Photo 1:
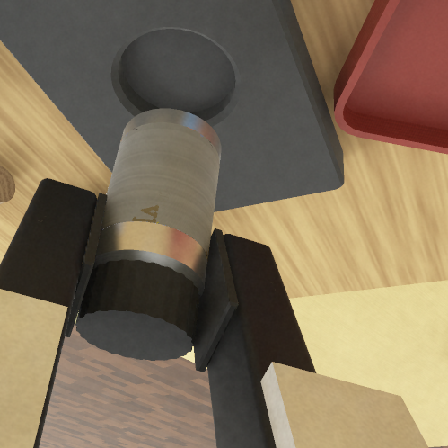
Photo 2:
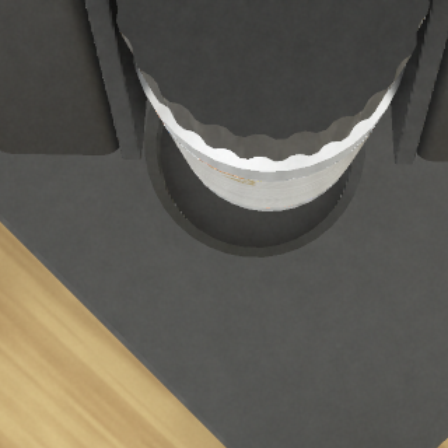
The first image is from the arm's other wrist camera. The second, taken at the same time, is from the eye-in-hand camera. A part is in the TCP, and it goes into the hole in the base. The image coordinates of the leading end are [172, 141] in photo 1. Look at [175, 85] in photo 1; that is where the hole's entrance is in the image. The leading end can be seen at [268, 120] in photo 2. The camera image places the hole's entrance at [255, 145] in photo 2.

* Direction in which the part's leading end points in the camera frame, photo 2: [-0.02, -0.11, 0.99]

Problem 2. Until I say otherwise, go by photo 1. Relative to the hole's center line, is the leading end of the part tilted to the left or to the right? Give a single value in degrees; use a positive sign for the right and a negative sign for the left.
0
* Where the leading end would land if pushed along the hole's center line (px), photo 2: [268, 145]
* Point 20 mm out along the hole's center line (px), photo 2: [253, 123]
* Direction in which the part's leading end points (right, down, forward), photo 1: [0.15, -0.83, 0.54]
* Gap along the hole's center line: 22 mm
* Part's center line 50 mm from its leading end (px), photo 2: [270, 11]
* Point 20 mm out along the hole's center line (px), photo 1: [165, 132]
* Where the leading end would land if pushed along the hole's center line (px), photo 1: [182, 87]
